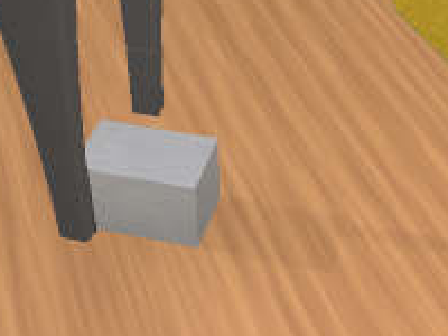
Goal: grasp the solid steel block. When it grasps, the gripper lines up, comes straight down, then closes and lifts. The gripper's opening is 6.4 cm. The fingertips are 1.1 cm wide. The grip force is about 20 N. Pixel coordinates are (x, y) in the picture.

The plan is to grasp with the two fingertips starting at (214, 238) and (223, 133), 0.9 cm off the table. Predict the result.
It slips out as the fingers close.
